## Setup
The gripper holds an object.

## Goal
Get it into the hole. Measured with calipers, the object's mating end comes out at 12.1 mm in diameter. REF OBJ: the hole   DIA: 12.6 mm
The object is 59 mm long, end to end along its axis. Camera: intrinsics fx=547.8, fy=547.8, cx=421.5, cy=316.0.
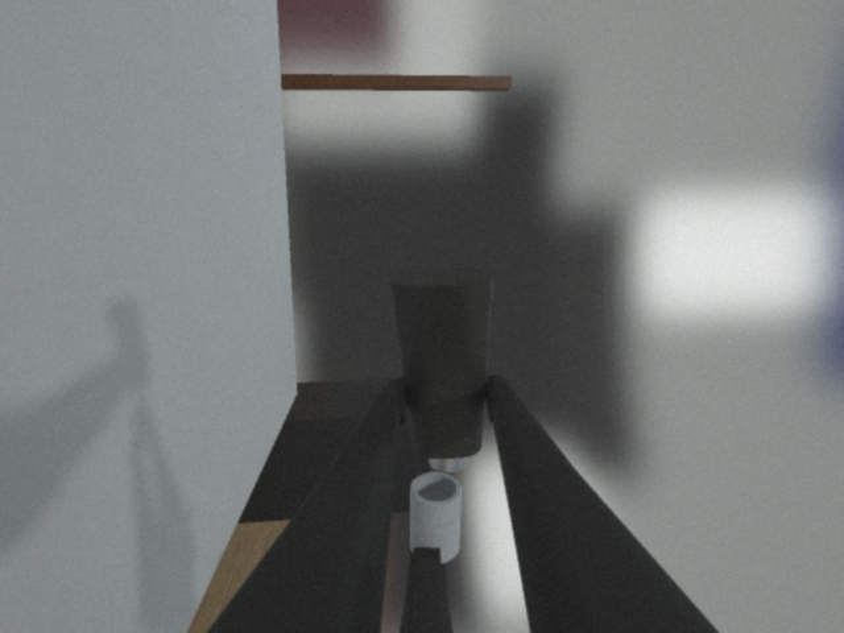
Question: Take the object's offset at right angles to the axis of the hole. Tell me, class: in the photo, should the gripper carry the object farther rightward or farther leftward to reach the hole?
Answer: It should carry it farther leftward.
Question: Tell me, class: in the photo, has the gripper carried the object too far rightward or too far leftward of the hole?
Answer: It has carried it too far rightward.
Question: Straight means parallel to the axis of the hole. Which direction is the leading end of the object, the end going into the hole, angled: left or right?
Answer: right
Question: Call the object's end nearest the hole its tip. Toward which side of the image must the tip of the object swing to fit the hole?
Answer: Left
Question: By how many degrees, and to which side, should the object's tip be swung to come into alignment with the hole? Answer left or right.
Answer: 3 degrees, left
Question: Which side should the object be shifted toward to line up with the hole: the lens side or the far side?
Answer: the lens side
